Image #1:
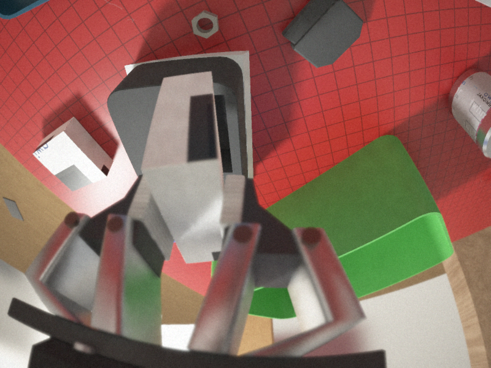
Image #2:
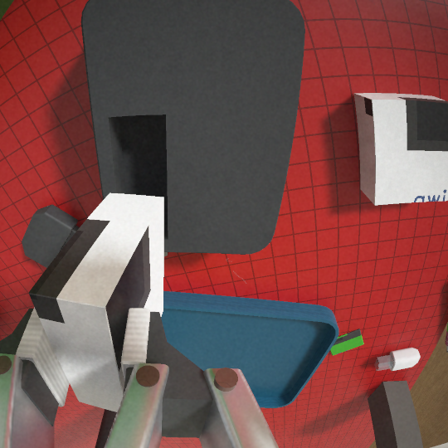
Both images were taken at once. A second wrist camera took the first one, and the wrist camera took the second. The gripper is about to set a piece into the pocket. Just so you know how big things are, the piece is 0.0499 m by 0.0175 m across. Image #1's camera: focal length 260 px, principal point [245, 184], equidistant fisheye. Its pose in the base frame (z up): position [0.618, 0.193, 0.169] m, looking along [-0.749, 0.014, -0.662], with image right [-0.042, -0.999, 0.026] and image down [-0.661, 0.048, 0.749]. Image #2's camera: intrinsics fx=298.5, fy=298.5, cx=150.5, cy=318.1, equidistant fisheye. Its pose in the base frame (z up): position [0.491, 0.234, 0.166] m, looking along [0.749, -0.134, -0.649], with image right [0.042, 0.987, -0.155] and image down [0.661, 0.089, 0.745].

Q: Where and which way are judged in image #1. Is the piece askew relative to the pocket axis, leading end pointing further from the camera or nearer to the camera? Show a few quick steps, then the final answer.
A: If it were straight, the piece would be seen about 39° from end-on
It's seen about 36° from end-on
Its rear end leans 39 - 36 = 3° nearer to the camera, so its leading end points further from the camera
So: Further
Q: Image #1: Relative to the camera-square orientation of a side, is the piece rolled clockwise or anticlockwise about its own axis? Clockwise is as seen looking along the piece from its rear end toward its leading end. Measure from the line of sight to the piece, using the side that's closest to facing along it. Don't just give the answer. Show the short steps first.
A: Across its leading end, its midline runs from [175, 131] to [217, 125]
Square to the camera, that would run from [175, 128] to [217, 128]
So it's rolled about 9° anticlockwise
So: Anticlockwise
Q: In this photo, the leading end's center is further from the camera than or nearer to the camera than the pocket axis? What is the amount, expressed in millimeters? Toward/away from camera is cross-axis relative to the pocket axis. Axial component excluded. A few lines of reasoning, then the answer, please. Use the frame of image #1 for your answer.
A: Image #1: leading end at [196, 128], pocket at [210, 138]
Image #2: leading end at [140, 257], pocket at [141, 182]
Let g be the gap along the axis, d the offset away from image #1's camera, and s the offset to the right in image #1
s ≈ -7.7 mm
In image #1 it looks -2.6 mm out along the axis: 0.64 g + 0.76 d + 0.03 s = -2.6
In image #2 it looks 26.2 mm out along the axis: 0.39 g - 0.91 d - 0.09 s = 26.2
Solving: g = 19.6 mm, d = -19.6 mm
So: Nearer, 19.6 mm
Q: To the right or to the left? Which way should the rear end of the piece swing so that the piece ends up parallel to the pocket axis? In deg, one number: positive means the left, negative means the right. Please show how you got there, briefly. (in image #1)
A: Leading end at [196, 128]
30 mm back along its center line: [196, 181]
If it were straight, that would be at [179, 182]
The difference has a component of 16.7 px to the right
At about 2.97 px/mm, that's 16.7 / 2.97 = 5.6 mm
Its rear end leans asin(5.6 / 30) = 11° that way, so its leading end points to the left
So: 11
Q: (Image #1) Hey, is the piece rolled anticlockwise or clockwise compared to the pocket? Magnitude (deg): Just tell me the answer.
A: Clockwise, 1°
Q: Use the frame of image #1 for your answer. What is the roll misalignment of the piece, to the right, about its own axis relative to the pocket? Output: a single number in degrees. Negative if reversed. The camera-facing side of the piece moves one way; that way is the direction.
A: 1
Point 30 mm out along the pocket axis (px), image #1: [200, 180]
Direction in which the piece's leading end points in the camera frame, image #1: [-0.13, -0.74, 0.66]
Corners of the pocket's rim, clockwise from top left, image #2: [108, 117], [165, 114], [167, 239], [122, 239]
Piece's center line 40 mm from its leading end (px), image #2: [97, 345]
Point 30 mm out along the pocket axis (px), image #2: [131, 222]
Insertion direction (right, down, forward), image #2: [0.06, -0.75, 0.66]
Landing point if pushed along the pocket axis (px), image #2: [144, 229]
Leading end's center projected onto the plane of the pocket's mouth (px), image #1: [205, 104]
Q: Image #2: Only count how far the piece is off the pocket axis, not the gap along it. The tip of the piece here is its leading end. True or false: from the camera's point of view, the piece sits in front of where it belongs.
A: False
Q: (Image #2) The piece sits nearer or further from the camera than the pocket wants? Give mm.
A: Further, 20.4 mm.
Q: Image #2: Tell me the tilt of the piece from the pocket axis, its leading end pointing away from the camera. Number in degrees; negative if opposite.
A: -2
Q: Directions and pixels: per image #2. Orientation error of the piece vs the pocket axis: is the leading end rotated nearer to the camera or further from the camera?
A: Nearer
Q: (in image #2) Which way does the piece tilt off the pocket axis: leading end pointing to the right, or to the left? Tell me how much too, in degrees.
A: Right, 11°
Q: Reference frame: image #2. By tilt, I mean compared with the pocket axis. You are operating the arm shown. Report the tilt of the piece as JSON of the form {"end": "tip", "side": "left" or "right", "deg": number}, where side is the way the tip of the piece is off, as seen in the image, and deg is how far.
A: {"end": "tip", "side": "right", "deg": 11}
